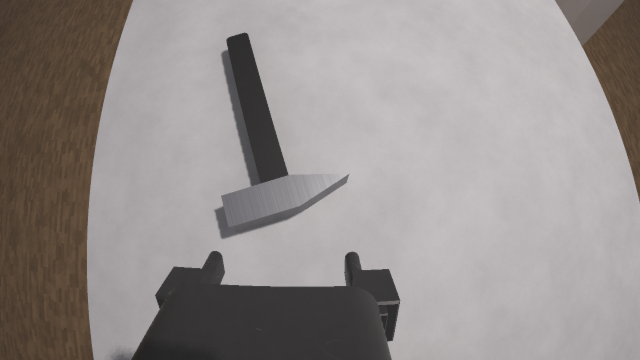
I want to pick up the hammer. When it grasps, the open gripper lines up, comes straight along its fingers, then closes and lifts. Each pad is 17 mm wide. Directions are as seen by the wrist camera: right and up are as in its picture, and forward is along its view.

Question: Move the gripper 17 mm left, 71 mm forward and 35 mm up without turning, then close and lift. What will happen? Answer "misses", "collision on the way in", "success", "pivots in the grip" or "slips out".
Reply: collision on the way in

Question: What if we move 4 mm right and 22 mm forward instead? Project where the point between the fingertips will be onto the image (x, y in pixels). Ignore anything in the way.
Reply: (293, 256)

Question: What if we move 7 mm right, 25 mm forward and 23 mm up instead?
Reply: (299, 218)

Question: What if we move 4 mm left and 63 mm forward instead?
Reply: (287, 242)

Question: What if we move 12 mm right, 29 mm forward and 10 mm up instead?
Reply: (307, 238)

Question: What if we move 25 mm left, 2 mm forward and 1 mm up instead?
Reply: (239, 261)

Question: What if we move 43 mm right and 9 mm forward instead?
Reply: (360, 261)

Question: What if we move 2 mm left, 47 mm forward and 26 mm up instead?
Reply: (287, 209)
